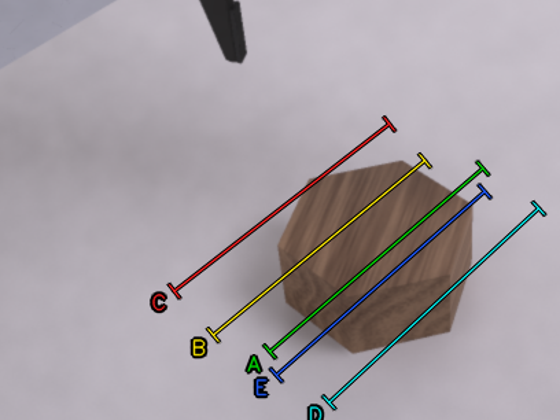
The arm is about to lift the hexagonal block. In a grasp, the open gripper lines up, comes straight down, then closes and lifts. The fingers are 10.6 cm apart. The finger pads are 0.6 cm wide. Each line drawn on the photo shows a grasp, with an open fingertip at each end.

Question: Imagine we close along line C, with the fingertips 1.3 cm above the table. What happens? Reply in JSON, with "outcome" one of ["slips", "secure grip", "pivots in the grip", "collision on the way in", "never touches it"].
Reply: {"outcome": "never touches it"}
